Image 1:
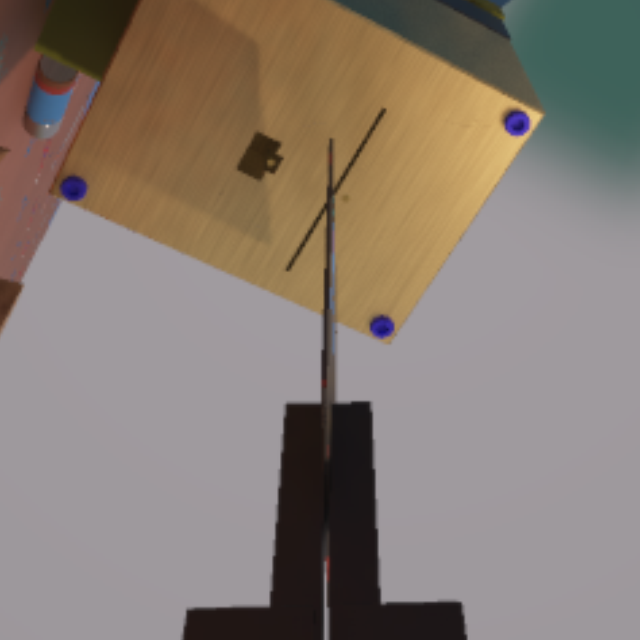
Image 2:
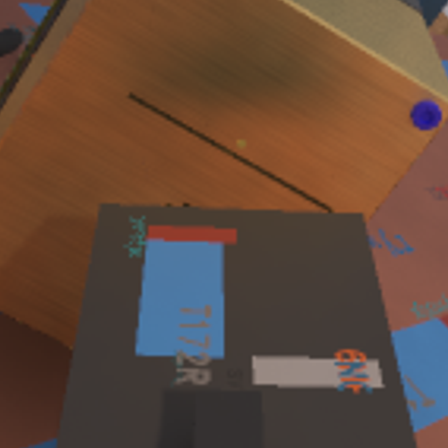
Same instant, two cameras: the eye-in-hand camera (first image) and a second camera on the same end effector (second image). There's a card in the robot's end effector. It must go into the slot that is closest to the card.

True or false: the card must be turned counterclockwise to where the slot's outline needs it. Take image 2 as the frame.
False

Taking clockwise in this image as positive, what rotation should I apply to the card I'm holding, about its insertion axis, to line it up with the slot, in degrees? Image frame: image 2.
+29°

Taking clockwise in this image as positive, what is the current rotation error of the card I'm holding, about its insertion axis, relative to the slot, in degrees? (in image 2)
-29°
